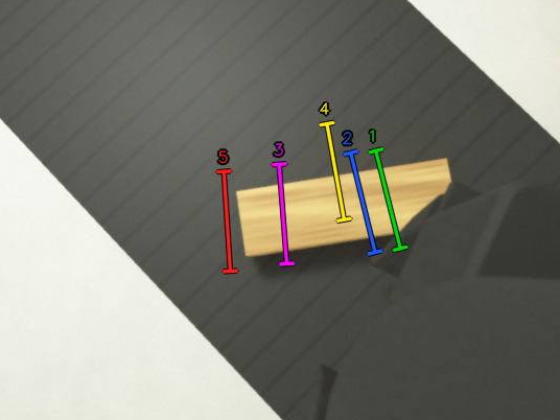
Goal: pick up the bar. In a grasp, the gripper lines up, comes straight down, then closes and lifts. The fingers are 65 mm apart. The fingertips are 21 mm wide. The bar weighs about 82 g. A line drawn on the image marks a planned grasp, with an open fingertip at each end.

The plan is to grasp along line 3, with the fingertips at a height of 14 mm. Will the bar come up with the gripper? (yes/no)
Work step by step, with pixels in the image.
Open fingertips: (279, 164) and (286, 263)
Way in: clear.
The fingers overlap it by 11 mm from their tips.
Width at the pads: 41 mm
Once gripped, the pads press on it head-on.
Weight: about 82 g
Center of mass: (345, 209), 41 mm horizontally from the middle of where it's gripped
The pads can hold that.
Answer: yes
